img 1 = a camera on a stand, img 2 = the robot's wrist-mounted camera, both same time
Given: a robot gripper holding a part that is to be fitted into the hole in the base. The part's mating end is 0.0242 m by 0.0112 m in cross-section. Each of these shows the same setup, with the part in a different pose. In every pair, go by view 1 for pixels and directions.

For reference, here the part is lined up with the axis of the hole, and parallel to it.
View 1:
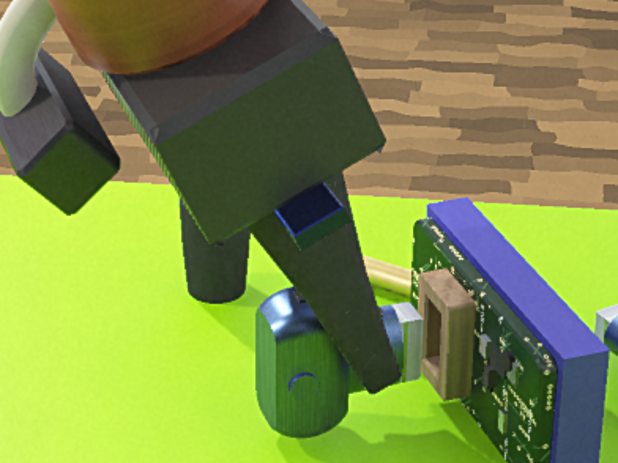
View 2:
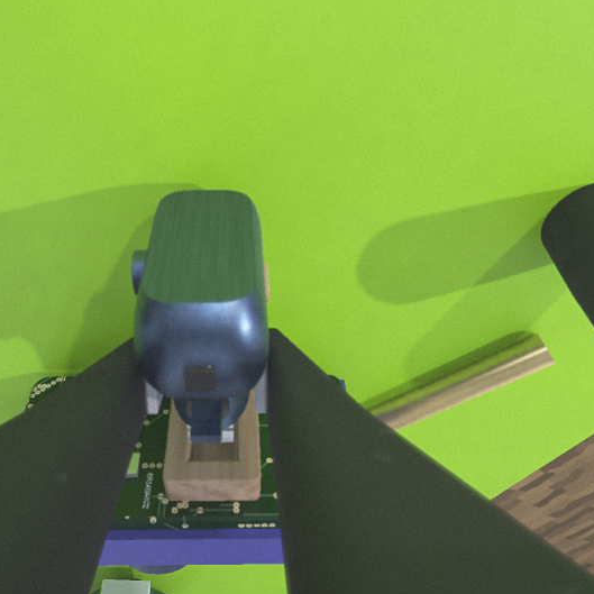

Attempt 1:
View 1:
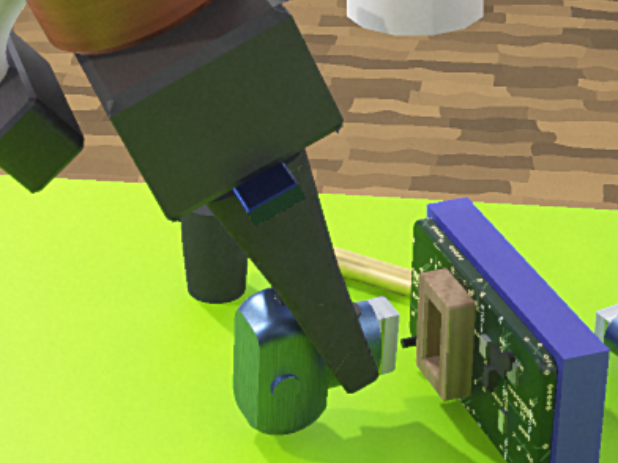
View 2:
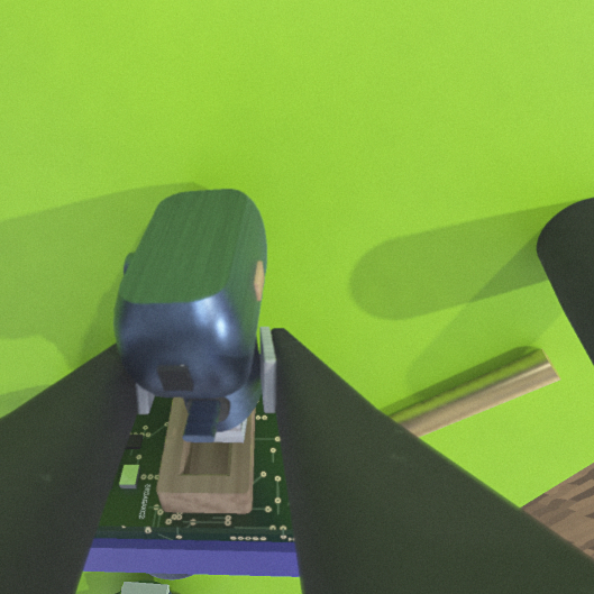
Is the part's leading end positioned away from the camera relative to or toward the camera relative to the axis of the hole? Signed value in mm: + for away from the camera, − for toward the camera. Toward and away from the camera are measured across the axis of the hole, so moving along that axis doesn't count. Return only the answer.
+6
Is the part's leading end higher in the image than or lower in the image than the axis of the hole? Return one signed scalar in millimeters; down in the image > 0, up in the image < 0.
-4
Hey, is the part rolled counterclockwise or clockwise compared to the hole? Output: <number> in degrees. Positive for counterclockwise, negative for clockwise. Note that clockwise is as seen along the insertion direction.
-5
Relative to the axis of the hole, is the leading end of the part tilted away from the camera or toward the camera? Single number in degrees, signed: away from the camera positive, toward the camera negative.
+4
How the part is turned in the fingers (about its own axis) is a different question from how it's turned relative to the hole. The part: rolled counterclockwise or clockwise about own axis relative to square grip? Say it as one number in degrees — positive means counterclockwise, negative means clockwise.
-8
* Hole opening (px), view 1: (431, 337)
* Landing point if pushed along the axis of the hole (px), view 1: (423, 327)

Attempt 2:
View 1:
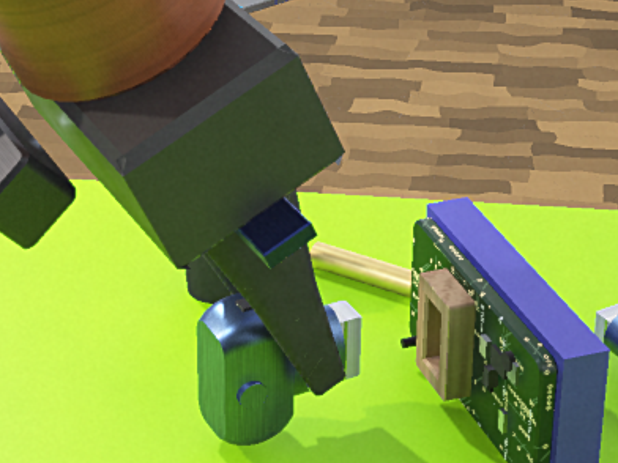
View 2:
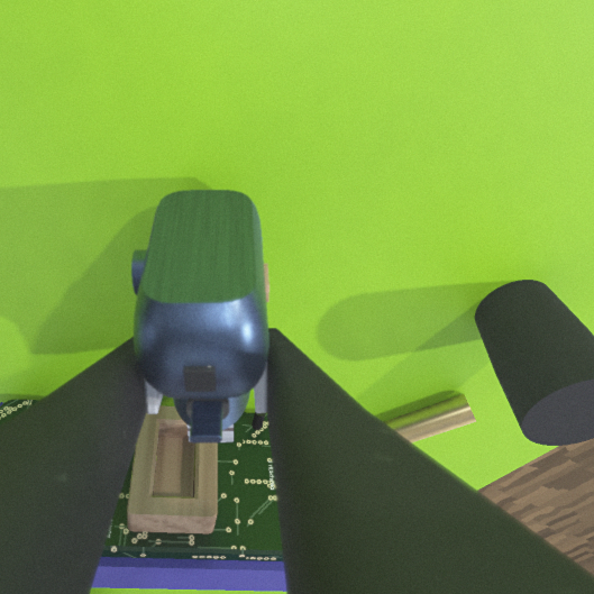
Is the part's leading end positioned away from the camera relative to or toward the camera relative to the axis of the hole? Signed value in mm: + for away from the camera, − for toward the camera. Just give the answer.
+7
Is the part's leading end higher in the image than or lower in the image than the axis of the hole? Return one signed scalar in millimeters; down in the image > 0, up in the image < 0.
-5
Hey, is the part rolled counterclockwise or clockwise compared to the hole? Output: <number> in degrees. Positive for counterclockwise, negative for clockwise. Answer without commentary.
-2
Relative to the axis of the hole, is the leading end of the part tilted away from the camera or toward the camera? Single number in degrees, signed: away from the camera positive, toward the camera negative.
+6
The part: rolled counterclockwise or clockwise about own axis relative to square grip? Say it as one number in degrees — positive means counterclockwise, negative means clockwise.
0
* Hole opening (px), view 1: (431, 337)
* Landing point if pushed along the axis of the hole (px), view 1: (421, 324)

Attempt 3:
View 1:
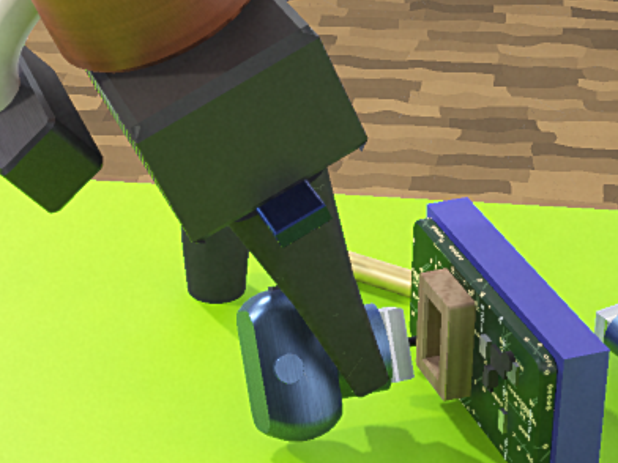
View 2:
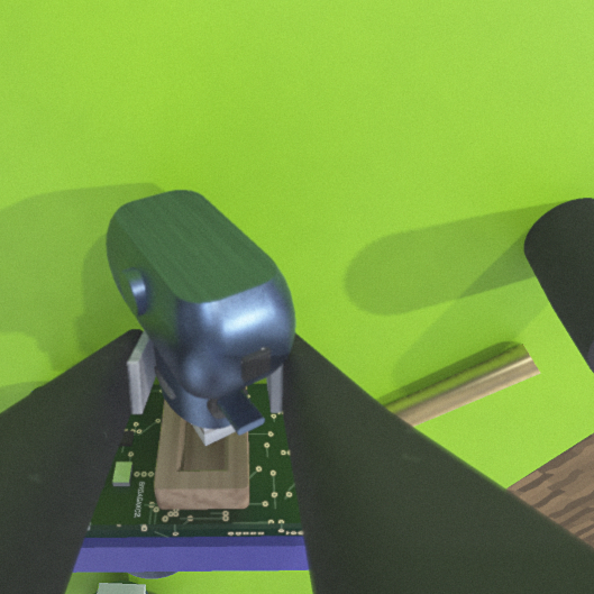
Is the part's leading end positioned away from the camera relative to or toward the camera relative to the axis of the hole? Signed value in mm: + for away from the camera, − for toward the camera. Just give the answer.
0
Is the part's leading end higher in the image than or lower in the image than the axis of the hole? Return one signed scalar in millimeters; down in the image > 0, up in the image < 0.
0
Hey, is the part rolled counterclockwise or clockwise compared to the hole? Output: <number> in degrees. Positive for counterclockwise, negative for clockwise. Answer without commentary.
+30
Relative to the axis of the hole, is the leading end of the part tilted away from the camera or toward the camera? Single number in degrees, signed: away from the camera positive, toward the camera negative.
0
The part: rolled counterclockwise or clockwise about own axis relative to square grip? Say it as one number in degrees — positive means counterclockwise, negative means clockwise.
+30
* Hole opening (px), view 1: (431, 337)
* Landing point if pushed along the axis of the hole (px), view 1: (431, 336)

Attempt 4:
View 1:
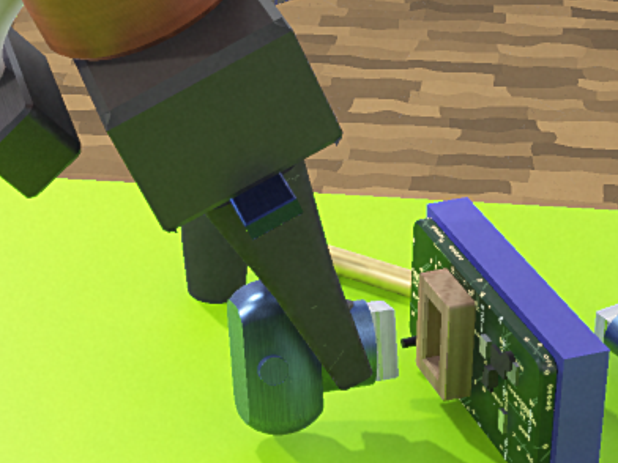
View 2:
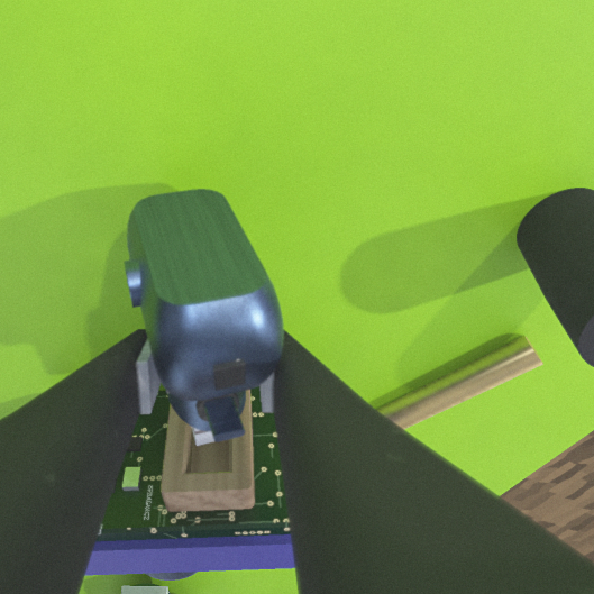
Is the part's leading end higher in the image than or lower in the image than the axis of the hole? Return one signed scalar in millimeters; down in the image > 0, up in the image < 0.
-2
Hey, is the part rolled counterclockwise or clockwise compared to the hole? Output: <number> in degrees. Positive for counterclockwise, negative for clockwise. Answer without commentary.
+16
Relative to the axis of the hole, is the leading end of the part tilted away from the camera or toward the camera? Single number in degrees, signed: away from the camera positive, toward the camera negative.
-3
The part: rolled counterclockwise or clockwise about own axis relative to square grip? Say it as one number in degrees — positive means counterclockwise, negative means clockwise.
+16
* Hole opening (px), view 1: (431, 337)
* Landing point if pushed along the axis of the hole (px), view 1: (430, 331)
